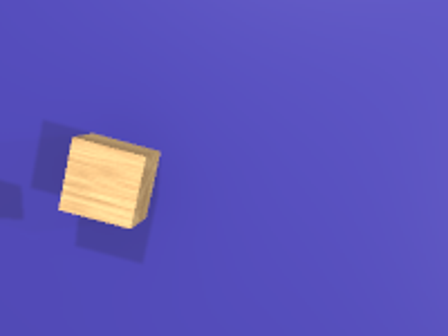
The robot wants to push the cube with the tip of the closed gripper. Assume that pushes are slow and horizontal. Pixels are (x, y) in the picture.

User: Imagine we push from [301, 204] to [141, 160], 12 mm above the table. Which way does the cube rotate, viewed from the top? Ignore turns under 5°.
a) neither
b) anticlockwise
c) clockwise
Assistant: b
